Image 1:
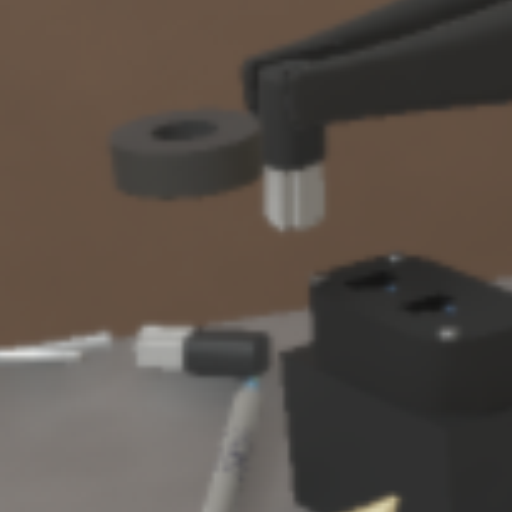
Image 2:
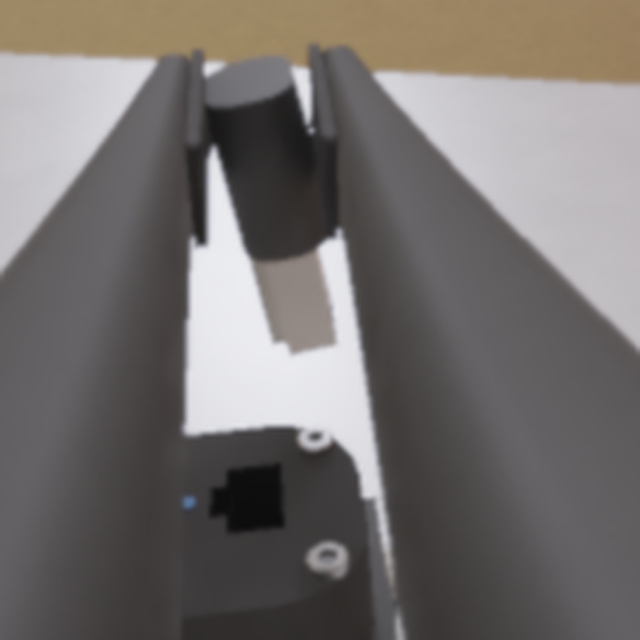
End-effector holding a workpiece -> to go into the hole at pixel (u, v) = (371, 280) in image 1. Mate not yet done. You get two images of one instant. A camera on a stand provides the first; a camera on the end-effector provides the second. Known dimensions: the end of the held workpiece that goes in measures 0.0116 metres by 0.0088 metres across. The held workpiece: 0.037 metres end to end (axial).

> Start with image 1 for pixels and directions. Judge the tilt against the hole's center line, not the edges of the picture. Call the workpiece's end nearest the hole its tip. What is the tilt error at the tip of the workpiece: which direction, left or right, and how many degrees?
Left, 3.0°

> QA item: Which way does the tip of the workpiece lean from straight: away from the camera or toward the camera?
The tip leans 7.2° away from the camera.

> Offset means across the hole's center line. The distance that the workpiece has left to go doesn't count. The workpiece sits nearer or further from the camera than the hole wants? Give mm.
Further, 1 mm.

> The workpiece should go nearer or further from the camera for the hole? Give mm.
Nearer, 1 mm.

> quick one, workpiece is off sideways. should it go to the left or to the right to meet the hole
to the right
